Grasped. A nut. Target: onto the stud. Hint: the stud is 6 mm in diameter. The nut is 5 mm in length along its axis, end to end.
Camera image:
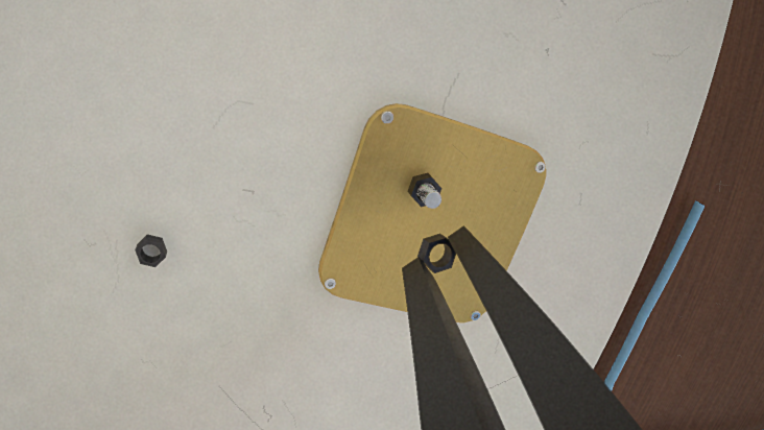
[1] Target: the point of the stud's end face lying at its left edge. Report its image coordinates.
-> (424, 200)
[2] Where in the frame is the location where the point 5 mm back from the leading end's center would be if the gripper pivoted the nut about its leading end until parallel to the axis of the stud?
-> (438, 258)
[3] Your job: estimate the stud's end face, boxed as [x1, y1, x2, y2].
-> [424, 192, 441, 208]
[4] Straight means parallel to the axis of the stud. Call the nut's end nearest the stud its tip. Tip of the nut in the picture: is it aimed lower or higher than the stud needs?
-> lower
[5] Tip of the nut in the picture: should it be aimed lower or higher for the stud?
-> higher
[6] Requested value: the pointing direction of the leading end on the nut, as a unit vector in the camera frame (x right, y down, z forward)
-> [-0.13, -0.28, 0.95]
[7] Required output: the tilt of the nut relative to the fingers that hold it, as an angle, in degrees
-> 14°
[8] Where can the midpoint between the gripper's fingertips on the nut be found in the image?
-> (440, 256)
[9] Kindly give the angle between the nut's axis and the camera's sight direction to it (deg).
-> 29°
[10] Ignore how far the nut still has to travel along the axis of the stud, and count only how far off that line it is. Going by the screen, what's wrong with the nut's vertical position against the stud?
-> It's low
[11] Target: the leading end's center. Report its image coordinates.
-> (433, 250)
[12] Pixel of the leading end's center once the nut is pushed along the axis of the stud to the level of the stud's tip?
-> (415, 223)
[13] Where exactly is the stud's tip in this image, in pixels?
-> (433, 200)
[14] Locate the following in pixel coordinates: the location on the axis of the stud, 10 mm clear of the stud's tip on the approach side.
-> (442, 211)
